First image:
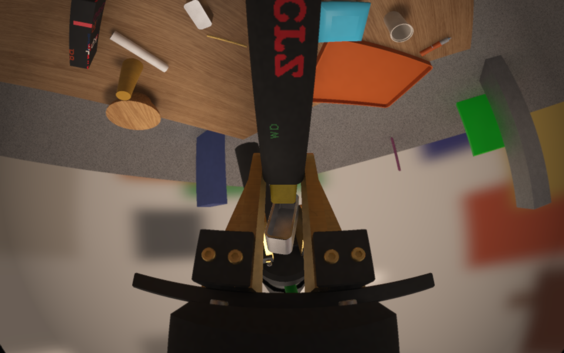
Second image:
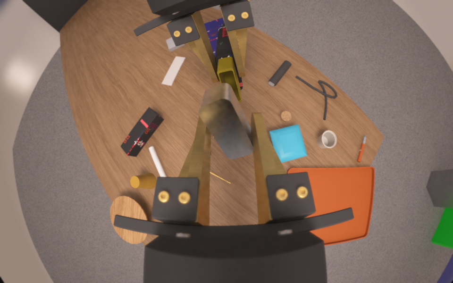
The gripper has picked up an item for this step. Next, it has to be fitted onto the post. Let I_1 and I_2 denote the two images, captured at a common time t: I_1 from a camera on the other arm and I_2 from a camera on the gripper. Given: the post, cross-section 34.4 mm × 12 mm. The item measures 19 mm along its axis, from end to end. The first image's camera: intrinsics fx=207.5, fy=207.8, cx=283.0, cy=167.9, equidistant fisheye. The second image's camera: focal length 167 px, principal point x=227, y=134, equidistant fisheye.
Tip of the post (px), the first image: x=283, y=175
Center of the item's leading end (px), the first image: x=283, y=213
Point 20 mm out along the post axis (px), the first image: x=283, y=195
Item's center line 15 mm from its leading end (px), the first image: x=283, y=226
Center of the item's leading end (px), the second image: x=228, y=113
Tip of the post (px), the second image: x=230, y=87
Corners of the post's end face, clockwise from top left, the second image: x=216, y=71, x=232, y=67, x=242, y=102, x=228, y=104
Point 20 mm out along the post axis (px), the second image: x=230, y=105
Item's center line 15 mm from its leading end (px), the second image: x=228, y=128
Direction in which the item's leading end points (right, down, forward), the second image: [0.01, -0.65, 0.76]
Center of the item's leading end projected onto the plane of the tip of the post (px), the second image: x=228, y=81
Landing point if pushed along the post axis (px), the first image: x=282, y=184
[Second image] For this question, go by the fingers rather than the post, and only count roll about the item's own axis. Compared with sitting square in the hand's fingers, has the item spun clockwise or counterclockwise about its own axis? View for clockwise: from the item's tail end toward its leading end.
Counterclockwise
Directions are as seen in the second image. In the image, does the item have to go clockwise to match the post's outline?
Yes.
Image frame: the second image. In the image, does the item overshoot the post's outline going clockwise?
No.
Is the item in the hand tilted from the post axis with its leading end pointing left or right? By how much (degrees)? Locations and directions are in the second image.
Right, 0.9 deg
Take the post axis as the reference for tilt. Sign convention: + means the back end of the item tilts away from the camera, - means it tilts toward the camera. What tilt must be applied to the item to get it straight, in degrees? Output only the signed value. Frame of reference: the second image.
+12.5
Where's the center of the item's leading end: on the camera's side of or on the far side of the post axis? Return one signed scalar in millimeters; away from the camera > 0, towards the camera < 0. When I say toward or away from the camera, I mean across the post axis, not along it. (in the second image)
-5.6
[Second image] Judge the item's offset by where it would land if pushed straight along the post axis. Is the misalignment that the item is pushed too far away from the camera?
No
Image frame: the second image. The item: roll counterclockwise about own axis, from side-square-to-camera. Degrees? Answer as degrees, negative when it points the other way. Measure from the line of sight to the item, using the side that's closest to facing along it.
24.5
